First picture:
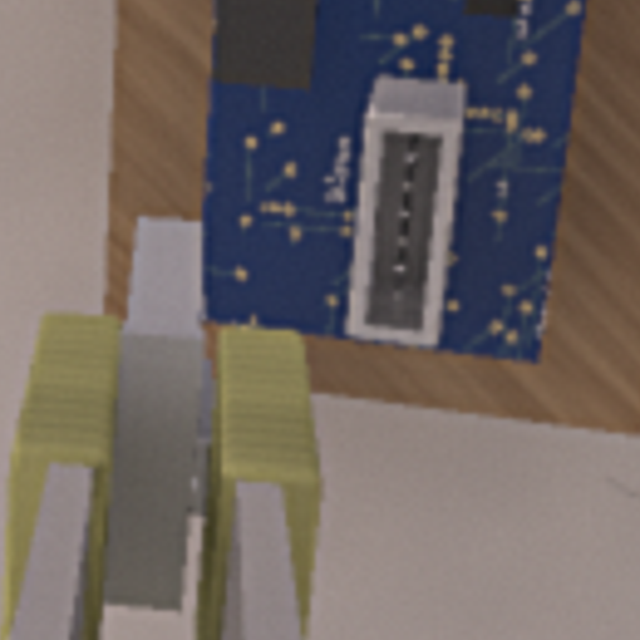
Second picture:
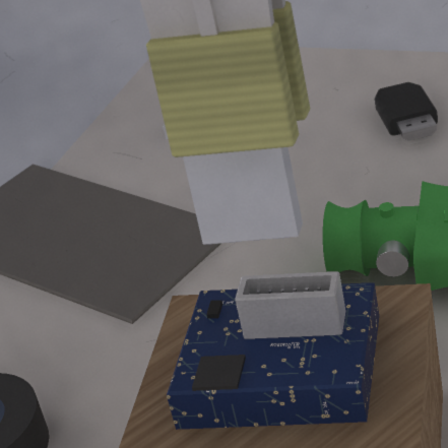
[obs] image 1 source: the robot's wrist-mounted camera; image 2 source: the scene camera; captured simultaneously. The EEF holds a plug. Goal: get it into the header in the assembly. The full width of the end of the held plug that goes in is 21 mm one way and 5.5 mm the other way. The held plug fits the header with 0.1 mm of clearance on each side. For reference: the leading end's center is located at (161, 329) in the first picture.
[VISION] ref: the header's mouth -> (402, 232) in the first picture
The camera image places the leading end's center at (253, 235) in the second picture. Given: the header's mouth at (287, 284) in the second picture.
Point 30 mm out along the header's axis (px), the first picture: (381, 356)
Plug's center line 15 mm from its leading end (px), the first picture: (157, 397)
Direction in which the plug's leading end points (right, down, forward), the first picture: [0.15, -0.31, 0.94]
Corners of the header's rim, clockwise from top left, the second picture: (246, 279), (331, 275), (329, 290), (242, 294)
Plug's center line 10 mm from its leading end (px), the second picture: (244, 194)
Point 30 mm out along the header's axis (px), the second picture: (267, 184)
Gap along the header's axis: 30.1 mm
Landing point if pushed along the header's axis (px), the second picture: (275, 339)
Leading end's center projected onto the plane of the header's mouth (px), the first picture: (212, 212)
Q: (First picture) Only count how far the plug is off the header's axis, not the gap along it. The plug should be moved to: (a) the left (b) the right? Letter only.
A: b
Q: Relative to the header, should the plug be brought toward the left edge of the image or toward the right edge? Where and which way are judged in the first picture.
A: It should be brought toward the right edge.
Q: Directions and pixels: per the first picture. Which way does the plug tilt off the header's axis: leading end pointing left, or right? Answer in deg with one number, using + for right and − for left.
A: -8.0
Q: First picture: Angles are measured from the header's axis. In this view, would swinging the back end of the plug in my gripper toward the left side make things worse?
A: No
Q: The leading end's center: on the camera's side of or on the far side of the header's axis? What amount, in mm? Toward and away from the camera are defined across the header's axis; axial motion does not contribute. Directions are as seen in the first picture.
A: Far side, 3.8 mm
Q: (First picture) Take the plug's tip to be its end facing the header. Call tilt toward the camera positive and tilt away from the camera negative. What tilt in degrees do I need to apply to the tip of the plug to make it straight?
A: +4.5°
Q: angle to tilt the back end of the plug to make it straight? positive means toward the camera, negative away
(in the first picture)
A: -4.5°
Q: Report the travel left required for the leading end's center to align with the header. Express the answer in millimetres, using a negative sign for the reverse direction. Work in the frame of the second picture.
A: -5.3
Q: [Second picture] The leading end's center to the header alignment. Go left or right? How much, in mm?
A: Right, 5.3 mm
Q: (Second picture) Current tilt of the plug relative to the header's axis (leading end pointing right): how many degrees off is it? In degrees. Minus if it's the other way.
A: +0.3
